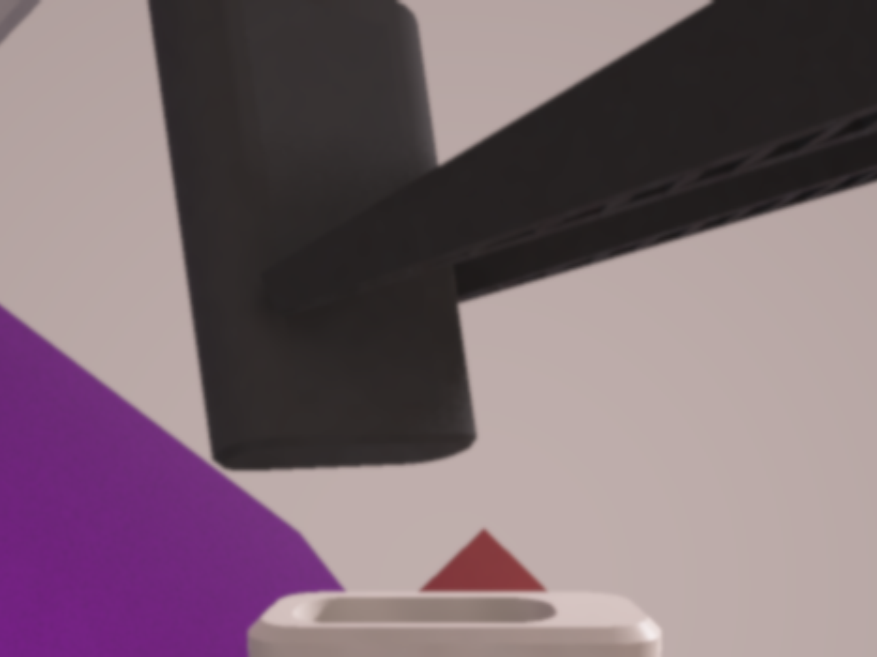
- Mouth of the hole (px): [425, 609]
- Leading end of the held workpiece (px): [352, 457]
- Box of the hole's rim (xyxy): [292, 596, 555, 623]
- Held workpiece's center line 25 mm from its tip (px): [326, 275]
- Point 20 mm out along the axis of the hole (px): [424, 468]
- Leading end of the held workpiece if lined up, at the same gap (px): [424, 456]
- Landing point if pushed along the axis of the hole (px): [356, 612]
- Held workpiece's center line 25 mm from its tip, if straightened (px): [347, 262]

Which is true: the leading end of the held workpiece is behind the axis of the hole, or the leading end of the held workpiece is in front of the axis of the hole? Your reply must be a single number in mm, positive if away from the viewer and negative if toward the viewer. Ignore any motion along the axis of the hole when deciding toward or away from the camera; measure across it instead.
-1.4

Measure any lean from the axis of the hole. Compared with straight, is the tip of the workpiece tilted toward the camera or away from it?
The tip is tilted 12° toward the camera.

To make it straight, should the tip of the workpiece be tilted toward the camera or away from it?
The tip should be tilted 12° away from the camera.

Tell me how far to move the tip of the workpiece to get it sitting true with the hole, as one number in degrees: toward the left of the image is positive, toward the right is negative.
7°

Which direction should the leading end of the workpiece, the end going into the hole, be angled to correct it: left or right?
left

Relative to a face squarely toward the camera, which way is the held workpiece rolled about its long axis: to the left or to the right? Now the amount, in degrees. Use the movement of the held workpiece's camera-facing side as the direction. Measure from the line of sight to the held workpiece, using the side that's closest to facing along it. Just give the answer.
25° right

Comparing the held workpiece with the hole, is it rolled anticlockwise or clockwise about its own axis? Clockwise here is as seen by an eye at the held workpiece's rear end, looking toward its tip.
Anticlockwise

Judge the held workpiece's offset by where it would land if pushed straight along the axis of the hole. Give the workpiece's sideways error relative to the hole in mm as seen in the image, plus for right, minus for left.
-9.8 mm

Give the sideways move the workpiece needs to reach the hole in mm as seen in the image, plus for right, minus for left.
+9.8 mm

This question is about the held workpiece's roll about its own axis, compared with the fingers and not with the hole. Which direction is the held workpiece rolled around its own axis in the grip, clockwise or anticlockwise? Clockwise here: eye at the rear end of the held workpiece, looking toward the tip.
Anticlockwise
